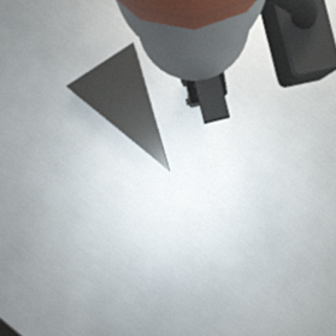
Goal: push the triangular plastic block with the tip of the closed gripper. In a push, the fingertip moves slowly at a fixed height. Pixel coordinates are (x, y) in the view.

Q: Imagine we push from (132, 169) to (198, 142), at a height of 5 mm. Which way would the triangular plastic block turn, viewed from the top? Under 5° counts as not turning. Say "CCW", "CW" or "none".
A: CCW
